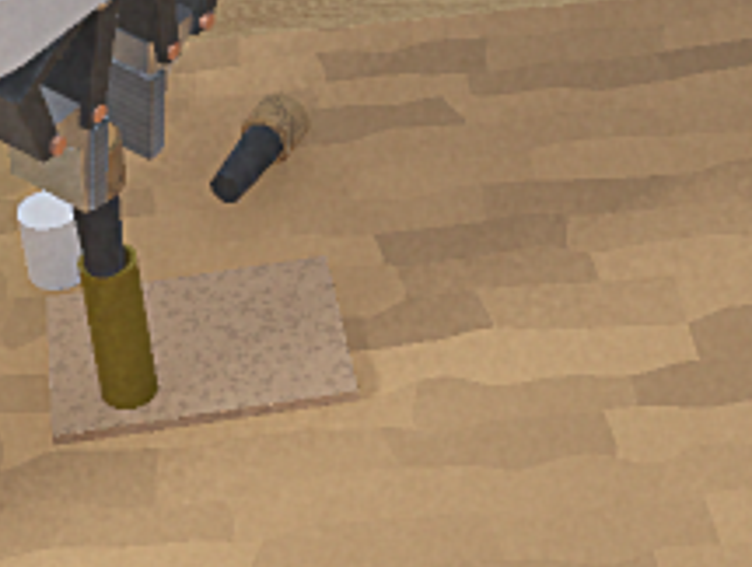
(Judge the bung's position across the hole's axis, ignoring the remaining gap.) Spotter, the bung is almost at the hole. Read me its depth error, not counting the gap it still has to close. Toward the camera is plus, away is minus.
+3 mm
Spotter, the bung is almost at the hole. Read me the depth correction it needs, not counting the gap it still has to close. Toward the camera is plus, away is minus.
-3 mm
